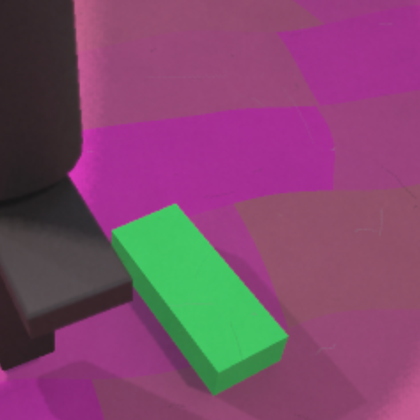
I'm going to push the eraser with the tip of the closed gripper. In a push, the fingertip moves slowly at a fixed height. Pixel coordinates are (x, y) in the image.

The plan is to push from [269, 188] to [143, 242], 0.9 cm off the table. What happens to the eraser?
It slides, and turns counterclockwise by about 35° (seen from above).

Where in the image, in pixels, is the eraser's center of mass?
[193, 293]

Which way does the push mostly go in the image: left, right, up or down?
left
